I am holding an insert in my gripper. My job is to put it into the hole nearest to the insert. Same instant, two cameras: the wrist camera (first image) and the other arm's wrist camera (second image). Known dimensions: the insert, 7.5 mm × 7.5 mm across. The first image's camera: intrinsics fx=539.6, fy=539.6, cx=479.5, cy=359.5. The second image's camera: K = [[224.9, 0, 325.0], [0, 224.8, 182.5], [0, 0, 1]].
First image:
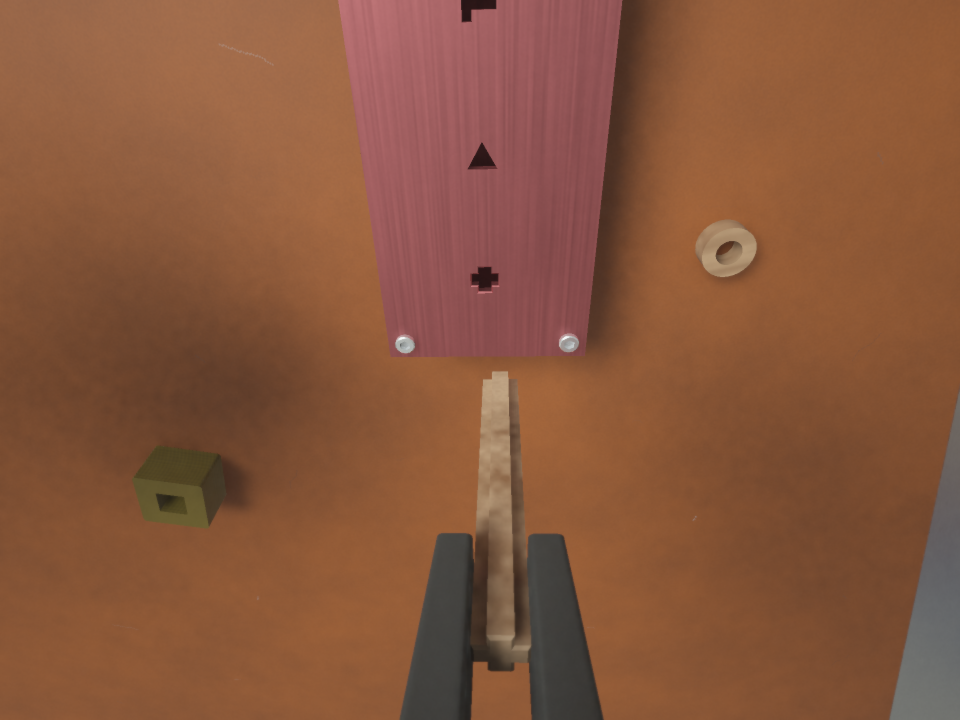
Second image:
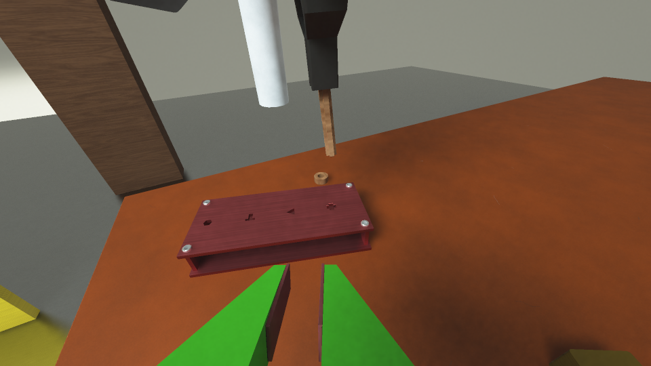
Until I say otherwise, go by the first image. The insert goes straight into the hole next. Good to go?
No. Tilt the insert's tail end 4 degrees away from the camera, pivoting on its tip. Shift the insert 4 mm left and 2 mm toward the camera. Then slide it straight in.
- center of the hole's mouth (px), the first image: [484, 280]
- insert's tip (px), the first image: [500, 384]
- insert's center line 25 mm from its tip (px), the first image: [500, 460]
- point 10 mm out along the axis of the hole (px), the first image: [484, 296]
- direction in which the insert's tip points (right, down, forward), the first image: [0.03, -0.51, 0.86]
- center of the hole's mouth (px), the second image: [331, 206]
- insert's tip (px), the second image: [331, 154]
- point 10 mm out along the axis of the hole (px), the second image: [331, 197]
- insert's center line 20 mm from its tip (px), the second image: [328, 129]
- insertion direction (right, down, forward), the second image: [0.04, 0.82, 0.58]
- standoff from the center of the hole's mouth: 48 mm
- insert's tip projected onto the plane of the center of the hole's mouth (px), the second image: [332, 203]
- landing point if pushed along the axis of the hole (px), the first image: [499, 285]
